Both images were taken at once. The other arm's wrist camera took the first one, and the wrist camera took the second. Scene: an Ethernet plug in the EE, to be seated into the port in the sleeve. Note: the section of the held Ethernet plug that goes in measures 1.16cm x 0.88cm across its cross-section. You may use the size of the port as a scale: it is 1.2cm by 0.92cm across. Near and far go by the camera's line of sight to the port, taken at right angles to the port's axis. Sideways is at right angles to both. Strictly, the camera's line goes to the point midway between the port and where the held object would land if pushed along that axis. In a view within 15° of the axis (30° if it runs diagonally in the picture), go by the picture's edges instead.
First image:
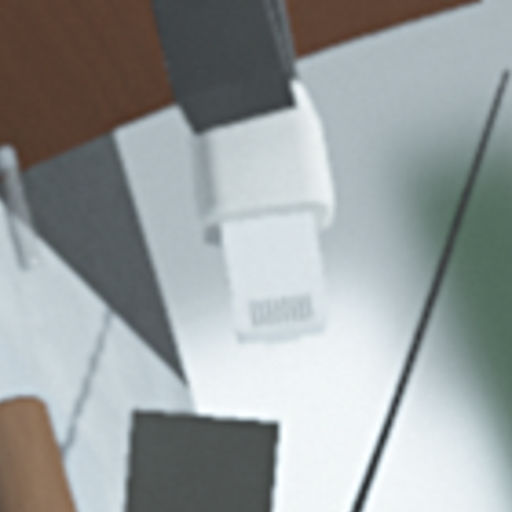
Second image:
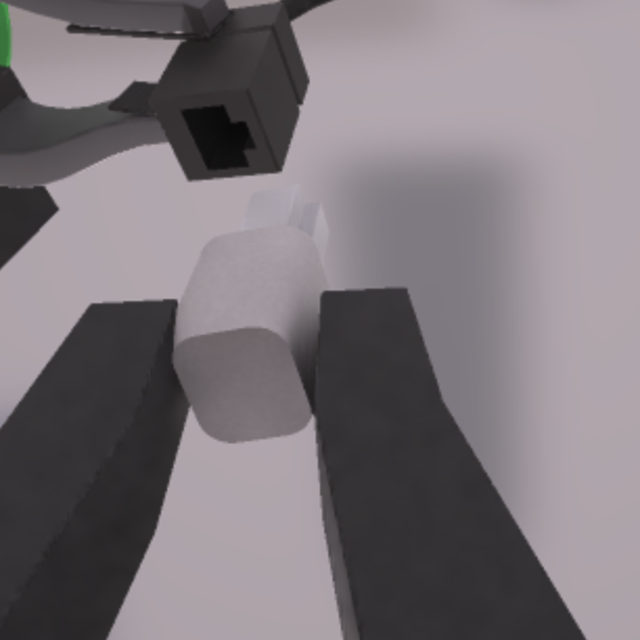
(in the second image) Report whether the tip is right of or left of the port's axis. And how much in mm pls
right, 13.8 mm
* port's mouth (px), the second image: (215, 138)
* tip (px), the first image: (283, 334)
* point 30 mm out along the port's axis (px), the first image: (231, 164)
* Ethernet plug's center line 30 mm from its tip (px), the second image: (248, 368)
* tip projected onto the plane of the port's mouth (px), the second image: (302, 168)
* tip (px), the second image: (287, 222)
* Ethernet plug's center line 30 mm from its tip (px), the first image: (250, 123)
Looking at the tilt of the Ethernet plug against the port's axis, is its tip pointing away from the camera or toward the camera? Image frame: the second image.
away
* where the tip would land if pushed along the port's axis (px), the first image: (276, 424)
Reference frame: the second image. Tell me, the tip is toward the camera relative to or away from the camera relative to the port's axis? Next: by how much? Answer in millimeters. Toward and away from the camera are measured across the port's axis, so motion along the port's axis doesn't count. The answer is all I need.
away, 0.1 mm
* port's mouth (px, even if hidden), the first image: (211, 416)
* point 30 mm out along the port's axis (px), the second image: (149, 294)
